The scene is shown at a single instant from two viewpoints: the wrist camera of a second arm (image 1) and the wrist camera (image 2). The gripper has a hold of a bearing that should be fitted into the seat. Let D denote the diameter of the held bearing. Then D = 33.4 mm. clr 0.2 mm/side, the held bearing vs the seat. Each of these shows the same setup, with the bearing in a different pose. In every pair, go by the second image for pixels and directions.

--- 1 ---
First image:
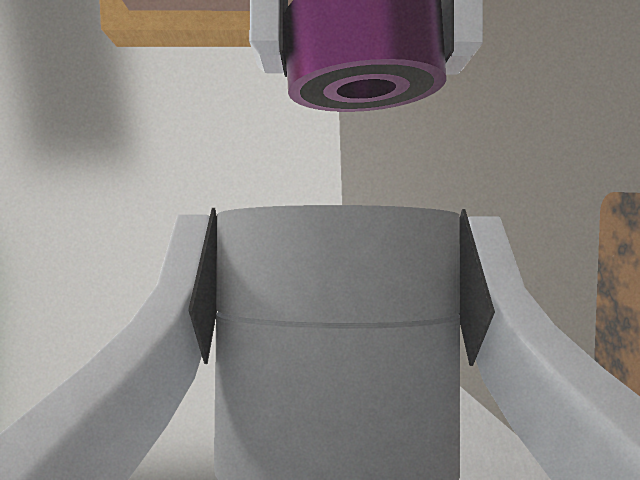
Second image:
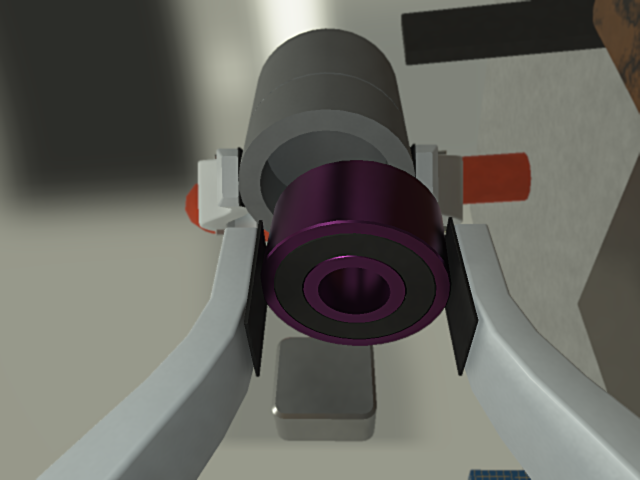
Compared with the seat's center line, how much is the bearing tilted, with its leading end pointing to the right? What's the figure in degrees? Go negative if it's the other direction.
4

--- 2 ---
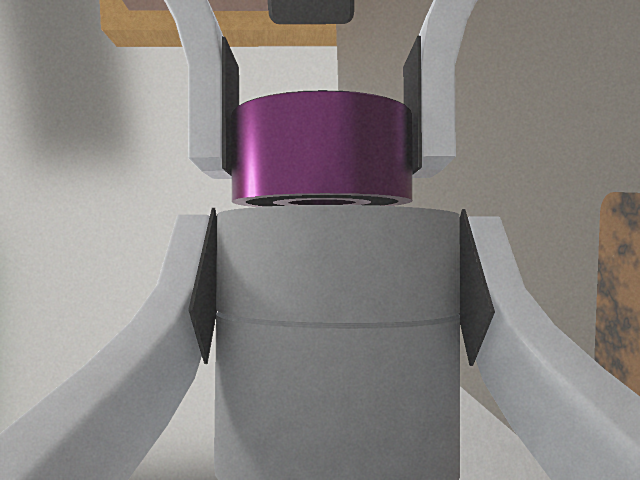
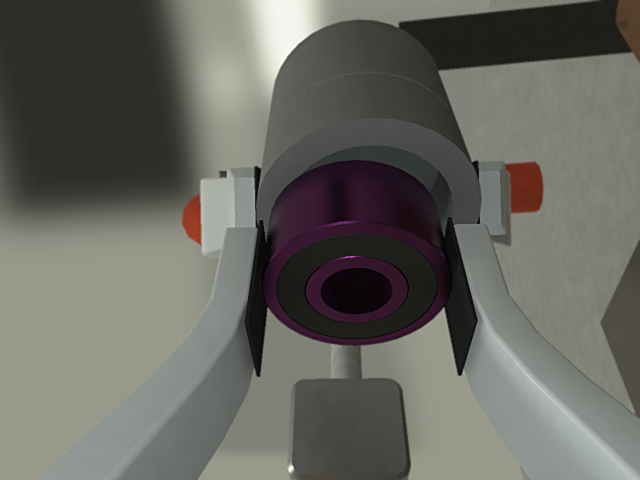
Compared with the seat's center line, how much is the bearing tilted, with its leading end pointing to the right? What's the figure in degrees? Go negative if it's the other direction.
1
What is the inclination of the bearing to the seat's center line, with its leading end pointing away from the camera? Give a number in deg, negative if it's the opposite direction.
-1
